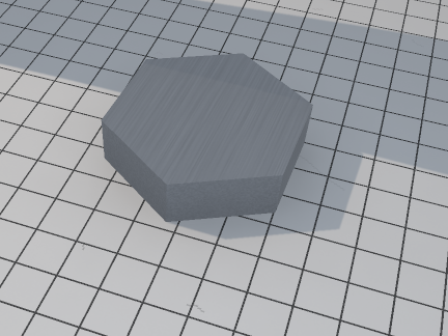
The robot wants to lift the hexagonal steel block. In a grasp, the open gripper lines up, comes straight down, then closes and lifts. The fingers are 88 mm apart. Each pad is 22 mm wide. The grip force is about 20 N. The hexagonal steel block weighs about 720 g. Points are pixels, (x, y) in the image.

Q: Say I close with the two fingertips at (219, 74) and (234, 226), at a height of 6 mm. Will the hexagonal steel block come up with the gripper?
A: Yes
